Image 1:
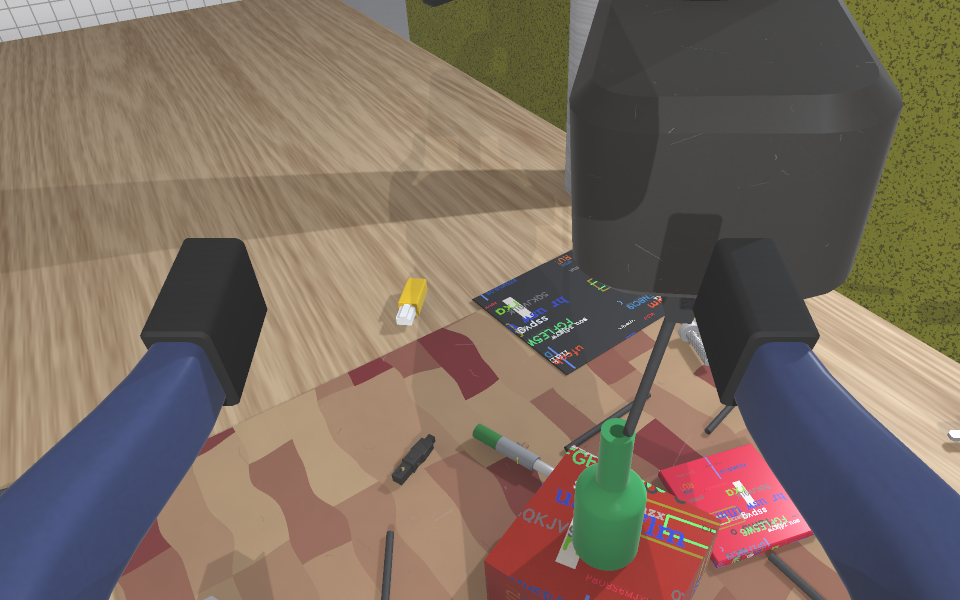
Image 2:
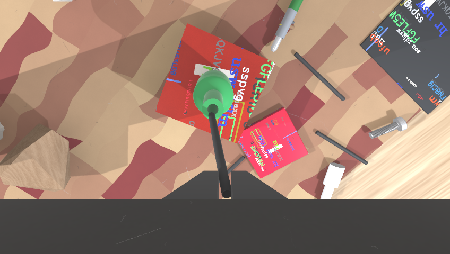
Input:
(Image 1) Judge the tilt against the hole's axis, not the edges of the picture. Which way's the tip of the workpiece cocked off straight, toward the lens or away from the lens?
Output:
Toward

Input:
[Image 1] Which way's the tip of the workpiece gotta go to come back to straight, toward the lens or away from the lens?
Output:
Away

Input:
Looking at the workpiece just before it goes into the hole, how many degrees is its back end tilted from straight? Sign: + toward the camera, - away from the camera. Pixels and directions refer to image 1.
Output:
-6°

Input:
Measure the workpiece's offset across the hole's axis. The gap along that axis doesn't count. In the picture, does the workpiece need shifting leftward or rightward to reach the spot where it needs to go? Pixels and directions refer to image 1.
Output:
It needs shifting leftward.

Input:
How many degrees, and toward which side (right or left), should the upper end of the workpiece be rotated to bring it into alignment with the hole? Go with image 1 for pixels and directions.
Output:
9° to the left
